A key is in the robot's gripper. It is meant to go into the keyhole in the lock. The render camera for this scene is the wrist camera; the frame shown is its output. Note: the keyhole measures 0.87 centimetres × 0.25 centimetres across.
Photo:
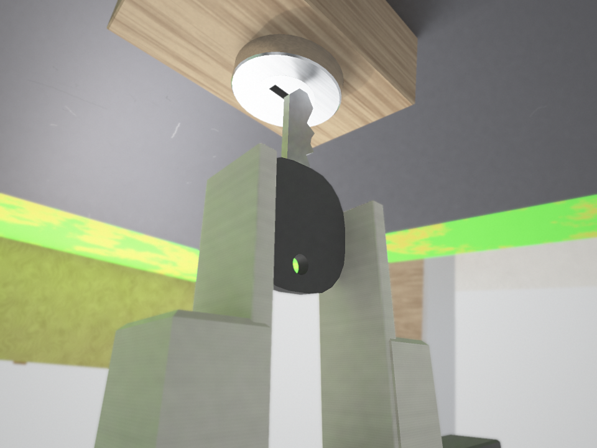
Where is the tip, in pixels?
[300, 92]
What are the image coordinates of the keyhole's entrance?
[285, 96]
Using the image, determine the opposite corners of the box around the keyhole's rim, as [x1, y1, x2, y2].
[268, 84, 302, 107]
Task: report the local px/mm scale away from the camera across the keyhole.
2.7
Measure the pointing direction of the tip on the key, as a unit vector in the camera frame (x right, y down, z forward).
[0.03, -0.95, 0.30]
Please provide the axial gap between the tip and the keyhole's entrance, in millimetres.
2 mm
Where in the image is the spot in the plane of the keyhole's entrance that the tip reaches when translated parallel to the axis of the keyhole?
[301, 85]
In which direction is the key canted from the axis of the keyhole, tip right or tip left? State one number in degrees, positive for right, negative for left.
-7
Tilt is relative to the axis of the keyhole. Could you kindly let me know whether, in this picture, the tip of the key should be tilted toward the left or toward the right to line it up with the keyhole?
The tip should be tilted toward the right.
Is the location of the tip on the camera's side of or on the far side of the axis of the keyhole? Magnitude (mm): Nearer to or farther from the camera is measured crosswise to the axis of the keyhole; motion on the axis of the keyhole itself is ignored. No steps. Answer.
Camera's side, 5 mm
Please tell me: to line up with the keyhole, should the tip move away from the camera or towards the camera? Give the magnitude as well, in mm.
Away, 5 mm
